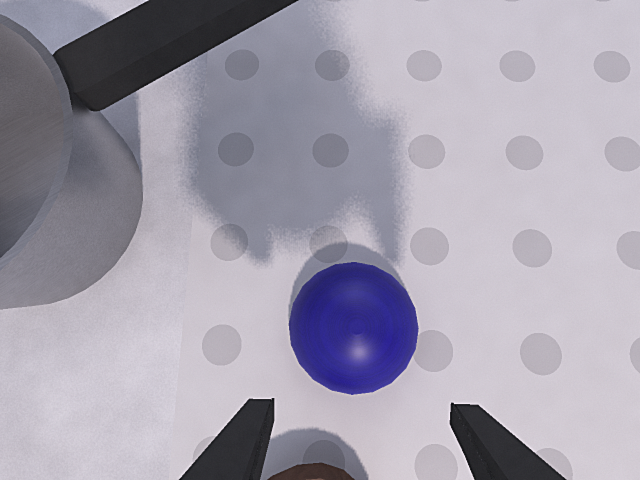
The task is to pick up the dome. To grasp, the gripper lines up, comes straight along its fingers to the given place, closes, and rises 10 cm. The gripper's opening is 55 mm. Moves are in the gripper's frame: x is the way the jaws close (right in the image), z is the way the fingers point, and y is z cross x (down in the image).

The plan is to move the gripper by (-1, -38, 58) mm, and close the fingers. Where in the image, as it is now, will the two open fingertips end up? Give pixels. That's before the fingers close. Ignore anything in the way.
(290, 256) and (414, 257)

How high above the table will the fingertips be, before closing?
27 mm

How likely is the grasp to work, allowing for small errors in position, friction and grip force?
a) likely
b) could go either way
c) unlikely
c

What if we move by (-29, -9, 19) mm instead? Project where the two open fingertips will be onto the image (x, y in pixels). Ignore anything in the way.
(201, 354) and (353, 357)

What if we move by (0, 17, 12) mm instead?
(280, 433) and (436, 438)

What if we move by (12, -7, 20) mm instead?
(314, 360) and (467, 363)
